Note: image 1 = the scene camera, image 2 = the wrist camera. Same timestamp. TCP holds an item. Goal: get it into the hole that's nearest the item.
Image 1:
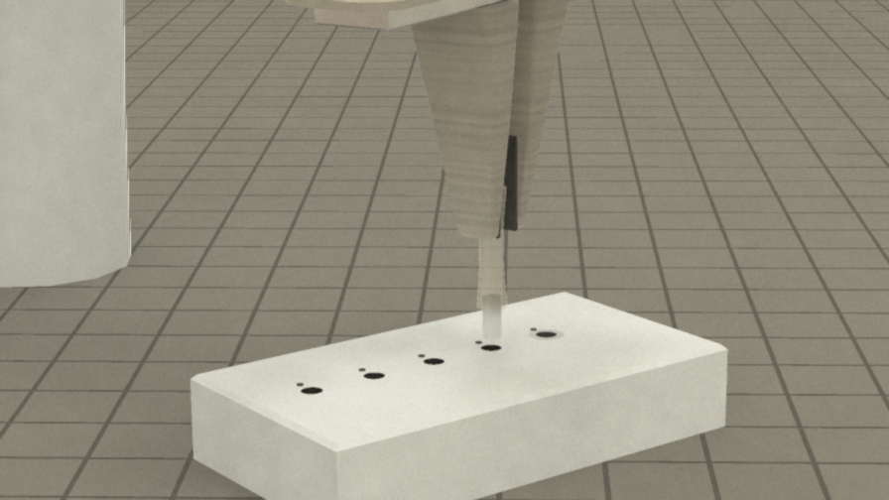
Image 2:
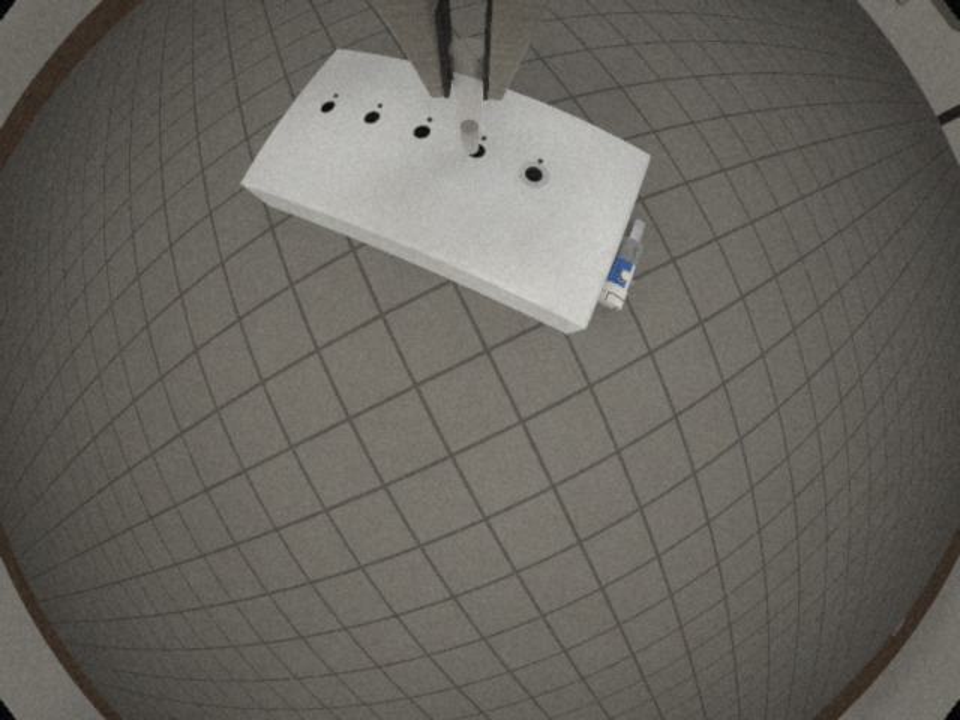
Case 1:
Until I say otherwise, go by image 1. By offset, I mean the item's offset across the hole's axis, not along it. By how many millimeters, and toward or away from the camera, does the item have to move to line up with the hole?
3 mm away from the camera.

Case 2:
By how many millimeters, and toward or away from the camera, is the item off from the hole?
3 mm toward the camera.

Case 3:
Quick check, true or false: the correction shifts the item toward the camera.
False
